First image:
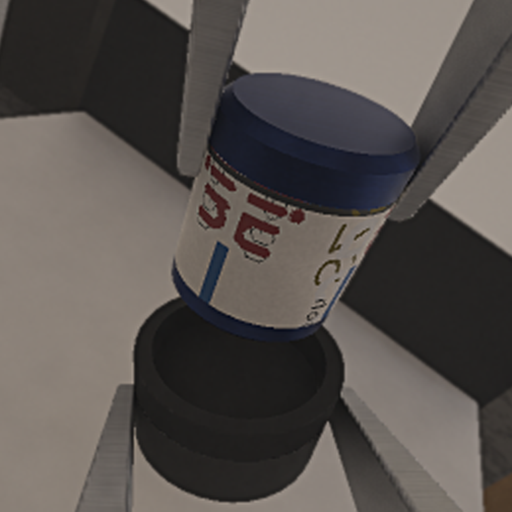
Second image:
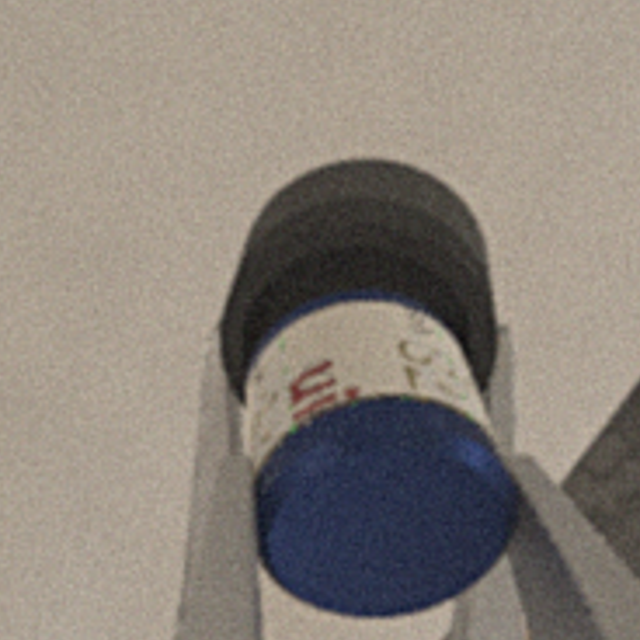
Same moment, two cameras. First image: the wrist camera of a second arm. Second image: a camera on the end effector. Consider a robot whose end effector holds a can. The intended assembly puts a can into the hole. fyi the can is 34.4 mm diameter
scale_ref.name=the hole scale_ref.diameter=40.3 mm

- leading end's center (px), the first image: (246, 292)
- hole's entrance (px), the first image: (237, 351)
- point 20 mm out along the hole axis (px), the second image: (347, 419)
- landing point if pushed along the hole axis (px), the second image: (356, 334)
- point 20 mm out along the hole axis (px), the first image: (252, 280)
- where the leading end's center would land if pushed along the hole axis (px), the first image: (237, 340)
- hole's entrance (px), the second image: (353, 352)

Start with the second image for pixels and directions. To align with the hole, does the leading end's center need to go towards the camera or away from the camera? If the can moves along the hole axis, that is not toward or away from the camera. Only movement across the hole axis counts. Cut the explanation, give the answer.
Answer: away
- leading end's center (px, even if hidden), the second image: (351, 379)
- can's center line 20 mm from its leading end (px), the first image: (282, 208)

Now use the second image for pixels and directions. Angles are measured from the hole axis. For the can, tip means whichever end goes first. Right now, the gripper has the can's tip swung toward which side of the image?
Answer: Left
